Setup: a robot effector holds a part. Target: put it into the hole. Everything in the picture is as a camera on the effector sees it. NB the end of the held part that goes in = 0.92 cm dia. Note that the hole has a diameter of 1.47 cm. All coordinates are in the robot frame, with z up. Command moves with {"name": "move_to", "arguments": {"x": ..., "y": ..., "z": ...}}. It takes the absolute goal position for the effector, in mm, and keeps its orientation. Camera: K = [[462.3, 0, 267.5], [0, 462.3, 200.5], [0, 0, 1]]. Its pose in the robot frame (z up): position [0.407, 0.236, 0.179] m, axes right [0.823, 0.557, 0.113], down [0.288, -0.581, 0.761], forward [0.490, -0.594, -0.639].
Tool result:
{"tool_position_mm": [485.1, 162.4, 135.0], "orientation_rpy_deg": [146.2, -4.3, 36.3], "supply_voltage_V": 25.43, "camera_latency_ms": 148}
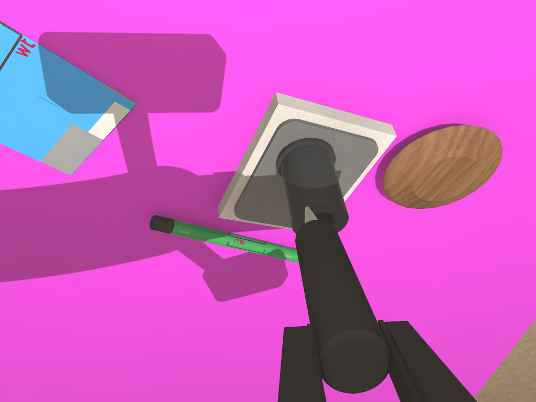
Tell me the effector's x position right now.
485.1

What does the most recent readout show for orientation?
[146.2, -4.3, 36.3]
